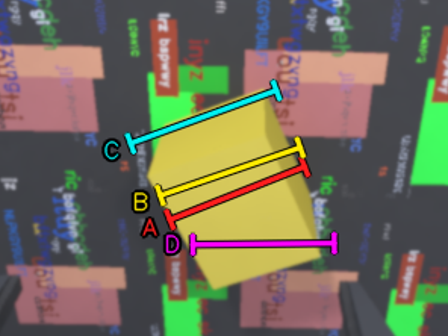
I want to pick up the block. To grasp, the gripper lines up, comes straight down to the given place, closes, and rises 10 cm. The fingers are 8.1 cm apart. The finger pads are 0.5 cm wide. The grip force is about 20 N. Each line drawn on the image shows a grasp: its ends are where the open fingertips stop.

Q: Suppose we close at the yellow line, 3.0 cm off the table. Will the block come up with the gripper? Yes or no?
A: Yes
